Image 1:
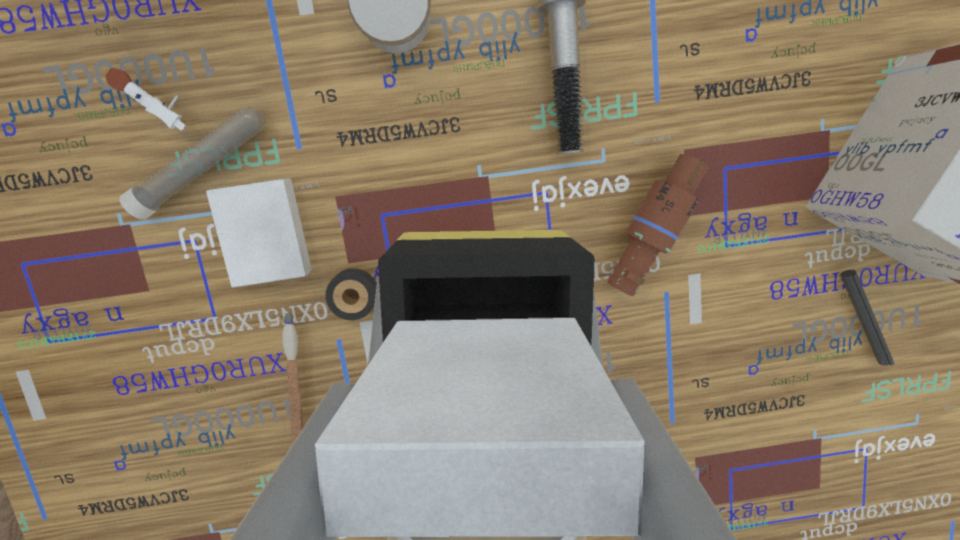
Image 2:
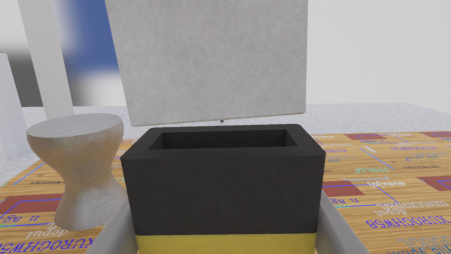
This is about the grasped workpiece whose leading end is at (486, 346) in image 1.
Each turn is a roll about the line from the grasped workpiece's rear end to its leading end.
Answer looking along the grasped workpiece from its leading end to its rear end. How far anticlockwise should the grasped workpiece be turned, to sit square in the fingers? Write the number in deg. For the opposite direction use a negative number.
0.0
